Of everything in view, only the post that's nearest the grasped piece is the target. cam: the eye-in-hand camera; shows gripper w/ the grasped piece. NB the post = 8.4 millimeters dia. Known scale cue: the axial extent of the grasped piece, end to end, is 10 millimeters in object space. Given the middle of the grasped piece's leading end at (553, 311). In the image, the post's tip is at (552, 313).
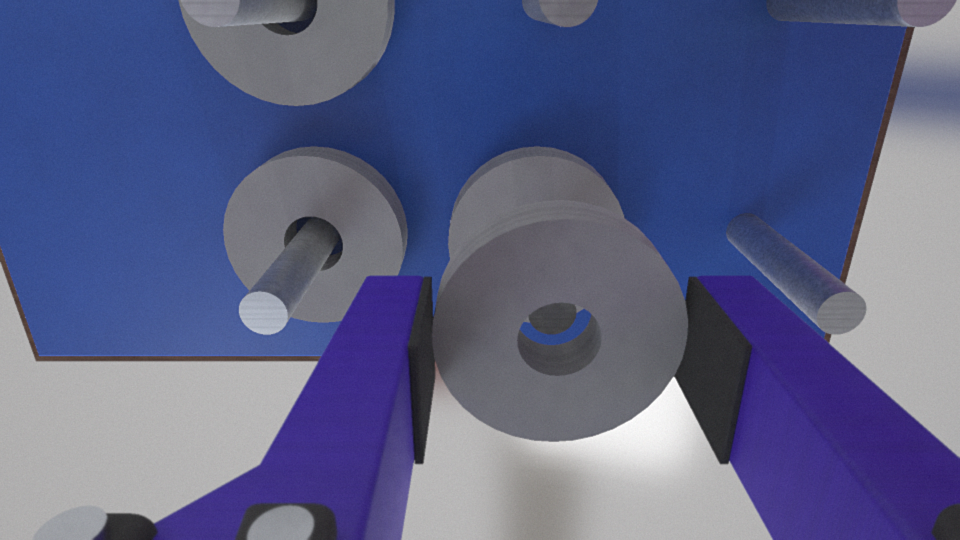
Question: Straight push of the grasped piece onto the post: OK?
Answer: Yes. It's lined up and straight, so push it straight on.
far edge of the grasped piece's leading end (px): (573, 404)
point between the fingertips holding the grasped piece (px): (557, 328)
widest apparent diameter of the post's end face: 49 px
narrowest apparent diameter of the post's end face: 42 px
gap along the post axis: 1.1 mm
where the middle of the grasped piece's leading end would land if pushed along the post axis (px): (552, 308)
